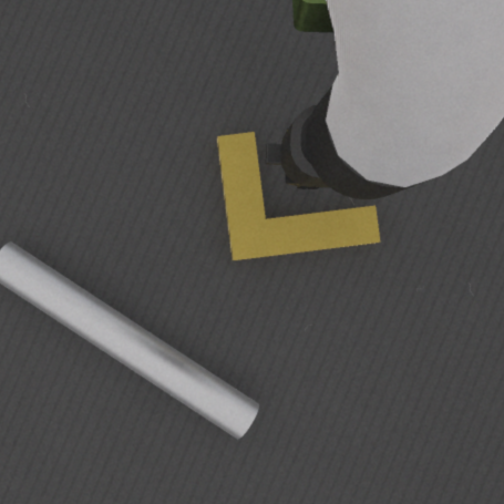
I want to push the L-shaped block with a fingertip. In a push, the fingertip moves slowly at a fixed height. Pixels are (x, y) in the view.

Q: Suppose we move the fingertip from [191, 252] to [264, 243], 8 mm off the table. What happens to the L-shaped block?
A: It slides, and turns counterclockwise by about 20° (seen from above).
